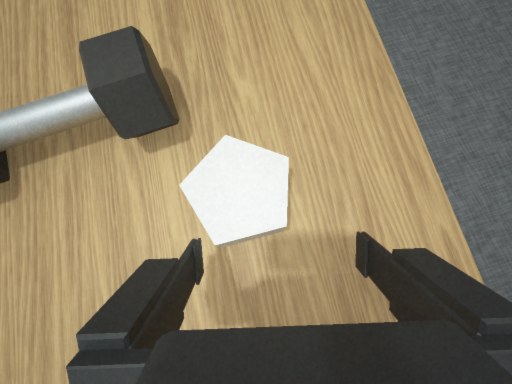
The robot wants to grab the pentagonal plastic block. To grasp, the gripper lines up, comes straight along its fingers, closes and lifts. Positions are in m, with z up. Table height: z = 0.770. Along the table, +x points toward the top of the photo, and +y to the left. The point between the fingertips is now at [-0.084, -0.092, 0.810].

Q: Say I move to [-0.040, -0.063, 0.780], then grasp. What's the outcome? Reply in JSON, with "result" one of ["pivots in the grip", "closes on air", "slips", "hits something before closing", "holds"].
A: {"result": "holds"}
